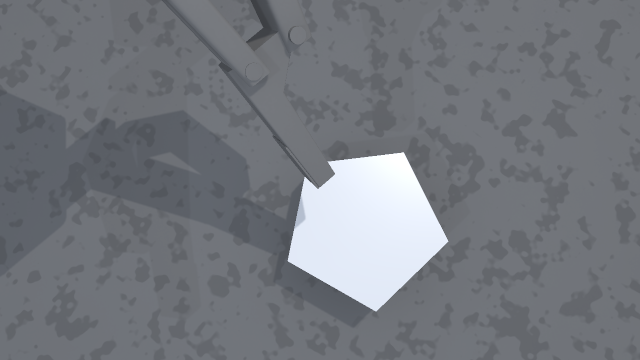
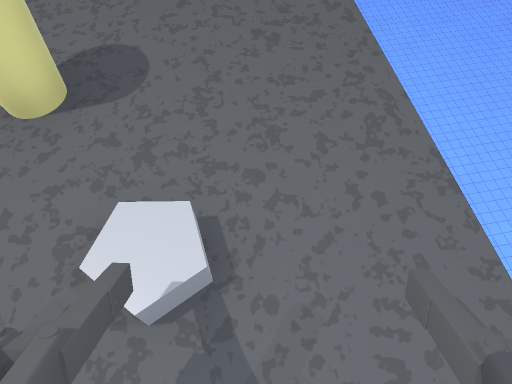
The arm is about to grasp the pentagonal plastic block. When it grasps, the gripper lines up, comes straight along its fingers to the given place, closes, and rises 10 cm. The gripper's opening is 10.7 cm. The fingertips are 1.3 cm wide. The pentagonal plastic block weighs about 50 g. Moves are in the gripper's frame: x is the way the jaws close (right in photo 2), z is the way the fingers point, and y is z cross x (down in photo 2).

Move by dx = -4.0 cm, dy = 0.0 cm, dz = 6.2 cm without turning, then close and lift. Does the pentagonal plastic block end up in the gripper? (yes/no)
yes
